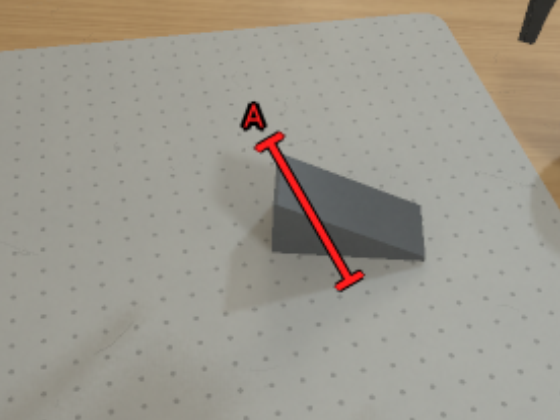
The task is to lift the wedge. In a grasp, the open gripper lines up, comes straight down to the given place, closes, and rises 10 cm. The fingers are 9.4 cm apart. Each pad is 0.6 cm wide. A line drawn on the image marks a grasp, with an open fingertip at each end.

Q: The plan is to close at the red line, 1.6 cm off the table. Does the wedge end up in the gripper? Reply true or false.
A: true
